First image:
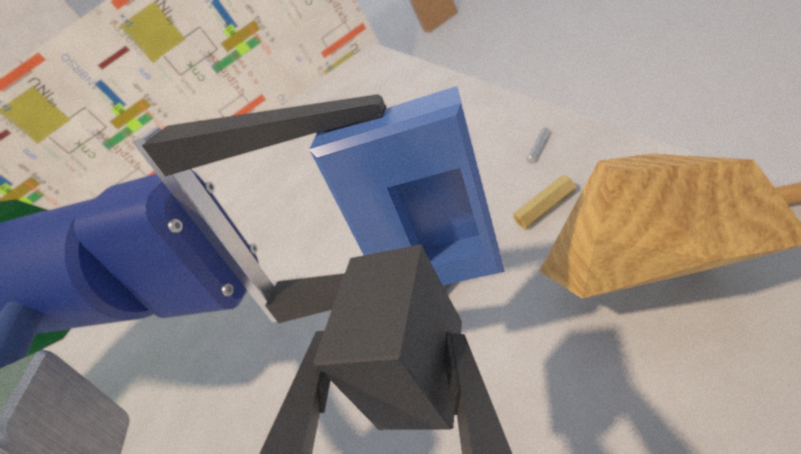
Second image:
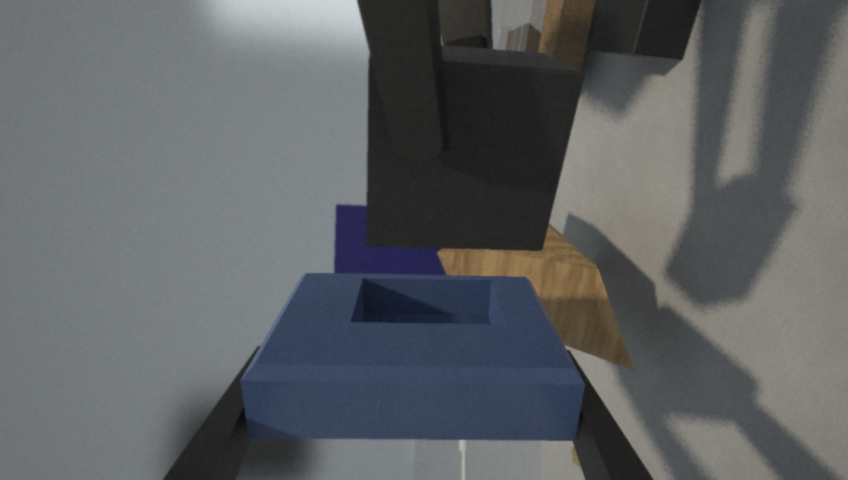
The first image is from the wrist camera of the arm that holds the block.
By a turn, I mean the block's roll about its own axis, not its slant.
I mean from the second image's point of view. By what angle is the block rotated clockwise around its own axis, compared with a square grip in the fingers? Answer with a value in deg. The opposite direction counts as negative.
-26

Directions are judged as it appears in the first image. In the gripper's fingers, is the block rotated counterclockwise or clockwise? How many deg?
26° counterclockwise

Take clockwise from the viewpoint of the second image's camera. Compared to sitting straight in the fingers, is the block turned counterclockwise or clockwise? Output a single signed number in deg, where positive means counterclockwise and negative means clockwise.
26

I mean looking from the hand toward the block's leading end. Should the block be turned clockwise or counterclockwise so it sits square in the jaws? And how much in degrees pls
26° clockwise
